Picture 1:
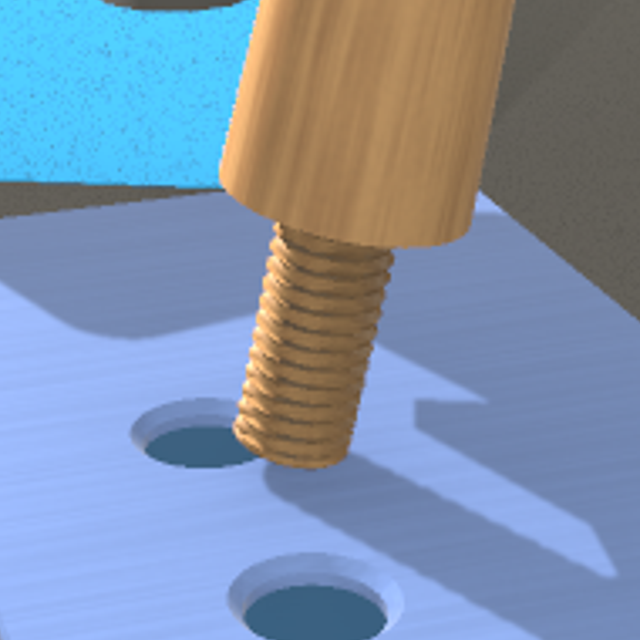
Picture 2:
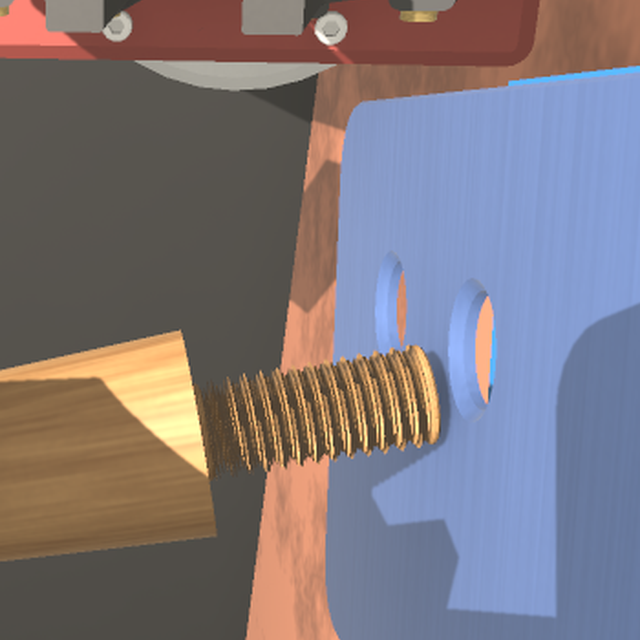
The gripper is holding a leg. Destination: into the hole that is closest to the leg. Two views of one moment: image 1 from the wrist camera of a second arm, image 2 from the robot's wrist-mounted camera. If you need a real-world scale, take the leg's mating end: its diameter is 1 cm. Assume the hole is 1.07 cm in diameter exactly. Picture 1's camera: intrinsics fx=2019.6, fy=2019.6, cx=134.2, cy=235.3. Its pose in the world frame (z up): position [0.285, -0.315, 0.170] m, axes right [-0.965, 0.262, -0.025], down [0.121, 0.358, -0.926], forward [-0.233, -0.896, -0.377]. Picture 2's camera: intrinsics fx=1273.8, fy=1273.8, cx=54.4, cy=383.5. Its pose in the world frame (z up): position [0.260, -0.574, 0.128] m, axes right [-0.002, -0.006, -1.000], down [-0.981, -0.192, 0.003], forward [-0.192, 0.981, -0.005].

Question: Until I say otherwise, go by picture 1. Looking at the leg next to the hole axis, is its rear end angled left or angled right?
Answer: Right
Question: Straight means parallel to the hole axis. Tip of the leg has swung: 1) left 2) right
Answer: 1
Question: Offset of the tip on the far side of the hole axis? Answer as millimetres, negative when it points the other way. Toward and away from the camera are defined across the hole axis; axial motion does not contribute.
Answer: -4.8
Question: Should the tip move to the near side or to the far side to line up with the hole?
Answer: Far side
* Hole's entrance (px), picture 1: x=205, y=432
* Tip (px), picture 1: x=290, y=441
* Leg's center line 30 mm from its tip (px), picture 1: x=365, y=100
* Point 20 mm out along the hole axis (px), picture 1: x=202, y=213
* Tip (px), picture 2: x=427, y=393
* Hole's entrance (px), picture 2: x=470, y=350
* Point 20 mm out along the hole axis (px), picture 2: x=247, y=351
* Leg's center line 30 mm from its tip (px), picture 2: x=116, y=446
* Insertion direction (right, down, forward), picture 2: [1.00, 0.00, 0.01]
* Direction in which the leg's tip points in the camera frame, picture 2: [0.98, -0.17, -0.08]
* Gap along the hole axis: 1.6 mm
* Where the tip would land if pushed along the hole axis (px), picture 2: x=444, y=393
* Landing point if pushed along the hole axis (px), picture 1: x=290, y=459
